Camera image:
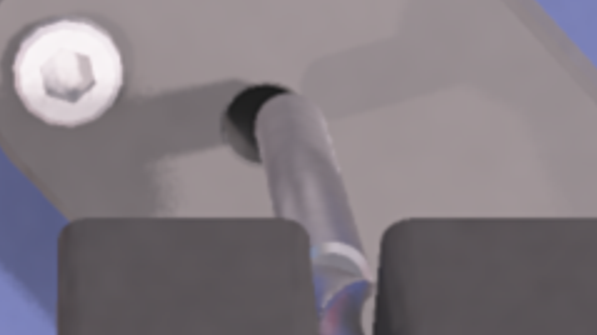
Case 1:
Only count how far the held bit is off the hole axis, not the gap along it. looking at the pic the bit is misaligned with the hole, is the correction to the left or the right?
to the left
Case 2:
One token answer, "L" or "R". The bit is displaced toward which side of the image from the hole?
R
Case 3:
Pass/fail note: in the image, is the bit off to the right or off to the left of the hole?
Off to the right
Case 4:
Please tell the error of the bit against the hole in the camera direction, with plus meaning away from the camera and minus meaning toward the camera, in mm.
-0.9 mm
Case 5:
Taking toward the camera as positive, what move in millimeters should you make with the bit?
-0.9 mm
